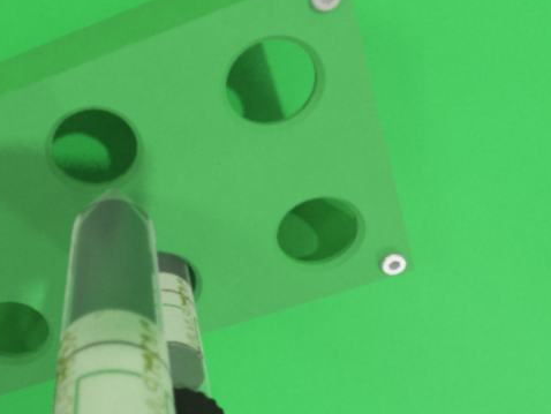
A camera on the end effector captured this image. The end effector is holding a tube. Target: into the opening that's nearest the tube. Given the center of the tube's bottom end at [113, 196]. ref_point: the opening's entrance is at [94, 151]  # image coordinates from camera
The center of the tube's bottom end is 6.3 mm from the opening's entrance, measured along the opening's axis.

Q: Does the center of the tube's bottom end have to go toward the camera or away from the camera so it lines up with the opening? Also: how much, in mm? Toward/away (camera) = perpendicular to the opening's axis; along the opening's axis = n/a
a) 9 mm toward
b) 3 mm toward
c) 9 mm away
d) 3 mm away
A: a
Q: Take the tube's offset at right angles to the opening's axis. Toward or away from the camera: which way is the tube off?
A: Away from the camera
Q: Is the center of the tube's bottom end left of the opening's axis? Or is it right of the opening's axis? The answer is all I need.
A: Right
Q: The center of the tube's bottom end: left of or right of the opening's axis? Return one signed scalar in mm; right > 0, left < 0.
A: +5
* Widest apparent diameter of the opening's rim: 87 px
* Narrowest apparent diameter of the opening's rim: 77 px
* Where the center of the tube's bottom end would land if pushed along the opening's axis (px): [113, 183]
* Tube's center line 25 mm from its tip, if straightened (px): [113, 259]
